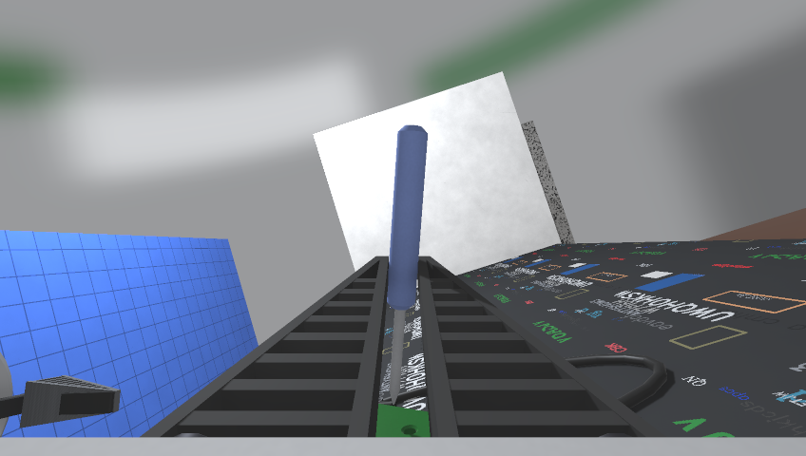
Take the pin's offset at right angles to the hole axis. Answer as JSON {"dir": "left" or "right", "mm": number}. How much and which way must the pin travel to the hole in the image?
{"dir": "right", "mm": 4.5}
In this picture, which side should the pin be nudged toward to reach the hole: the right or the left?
It should be nudged toward the right.
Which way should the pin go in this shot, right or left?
It should go right.
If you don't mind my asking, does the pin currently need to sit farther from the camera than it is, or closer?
closer
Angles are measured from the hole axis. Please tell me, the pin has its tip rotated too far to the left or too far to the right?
Too far to the left.
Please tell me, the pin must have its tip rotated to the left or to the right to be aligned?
To the right.
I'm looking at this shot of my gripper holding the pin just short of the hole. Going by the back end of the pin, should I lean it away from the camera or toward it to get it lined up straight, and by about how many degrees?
Away from the camera, 4°
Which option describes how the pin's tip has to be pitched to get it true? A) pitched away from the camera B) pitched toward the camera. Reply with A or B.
B
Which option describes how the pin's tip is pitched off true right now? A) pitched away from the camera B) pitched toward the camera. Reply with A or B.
A
